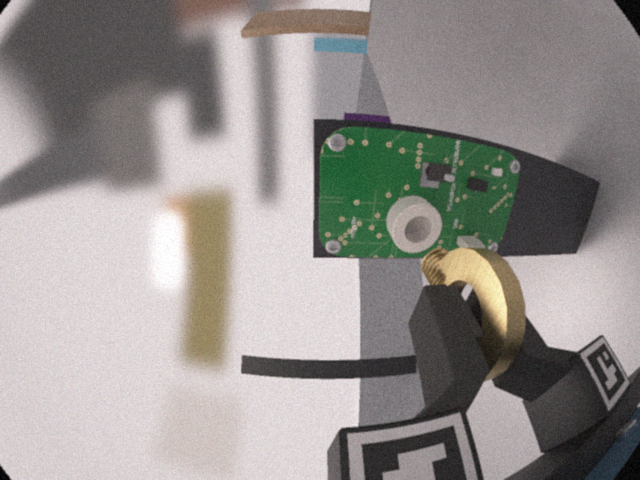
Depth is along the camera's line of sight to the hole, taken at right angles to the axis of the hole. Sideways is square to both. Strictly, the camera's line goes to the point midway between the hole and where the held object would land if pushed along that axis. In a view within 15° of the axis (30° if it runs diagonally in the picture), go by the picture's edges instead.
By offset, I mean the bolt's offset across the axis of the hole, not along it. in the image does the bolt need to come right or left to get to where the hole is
right
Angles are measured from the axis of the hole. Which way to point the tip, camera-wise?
Away from the camera.
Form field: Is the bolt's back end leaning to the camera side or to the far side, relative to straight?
The back end leans 4° to the far side.
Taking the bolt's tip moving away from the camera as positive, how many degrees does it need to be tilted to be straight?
4°
